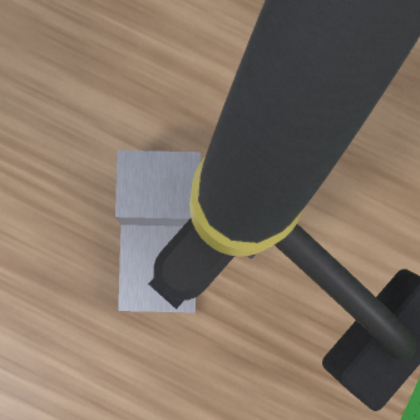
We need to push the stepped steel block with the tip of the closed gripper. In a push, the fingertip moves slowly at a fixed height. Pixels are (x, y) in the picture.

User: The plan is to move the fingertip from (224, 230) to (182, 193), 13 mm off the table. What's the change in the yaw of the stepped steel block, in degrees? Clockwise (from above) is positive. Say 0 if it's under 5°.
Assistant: -25
